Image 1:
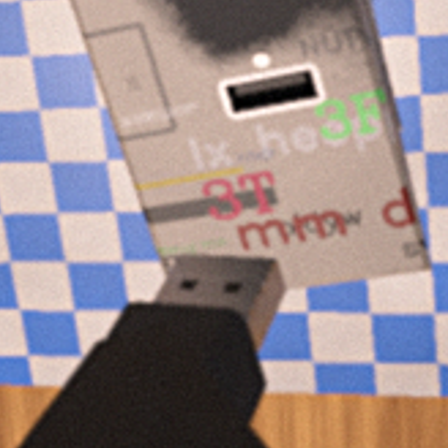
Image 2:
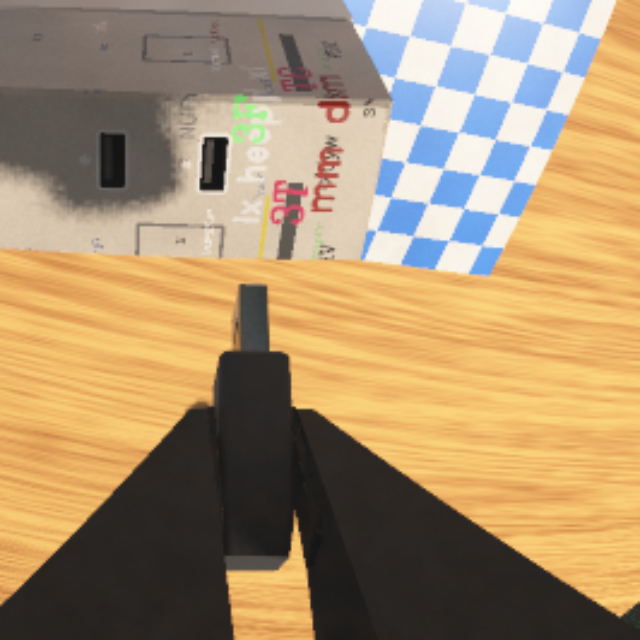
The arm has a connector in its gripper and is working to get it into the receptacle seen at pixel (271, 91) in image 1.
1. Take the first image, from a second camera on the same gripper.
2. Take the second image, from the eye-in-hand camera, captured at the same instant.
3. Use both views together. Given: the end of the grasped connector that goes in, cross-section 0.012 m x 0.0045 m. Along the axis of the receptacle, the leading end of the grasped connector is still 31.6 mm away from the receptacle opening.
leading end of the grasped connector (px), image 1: [232, 270]
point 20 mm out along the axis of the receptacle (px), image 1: [273, 170]
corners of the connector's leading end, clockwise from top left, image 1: [179, 251], [277, 256], [288, 290], [190, 284]
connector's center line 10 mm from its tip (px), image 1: [202, 329]
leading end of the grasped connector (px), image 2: [249, 302]
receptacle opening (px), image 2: [213, 164]
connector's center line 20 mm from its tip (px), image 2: [250, 417]
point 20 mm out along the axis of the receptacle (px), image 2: [218, 228]
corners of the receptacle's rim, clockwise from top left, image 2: [203, 136], [228, 137], [223, 191], [199, 190]
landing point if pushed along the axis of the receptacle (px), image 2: [236, 191]
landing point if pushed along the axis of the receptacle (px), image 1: [237, 129]
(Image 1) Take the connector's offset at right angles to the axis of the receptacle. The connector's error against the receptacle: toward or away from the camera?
Away
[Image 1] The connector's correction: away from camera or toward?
Toward the camera.
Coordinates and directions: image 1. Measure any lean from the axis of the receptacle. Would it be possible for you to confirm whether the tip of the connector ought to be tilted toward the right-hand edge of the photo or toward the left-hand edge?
It ought to be tilted toward the left-hand edge.
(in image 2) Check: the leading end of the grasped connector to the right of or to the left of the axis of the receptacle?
right
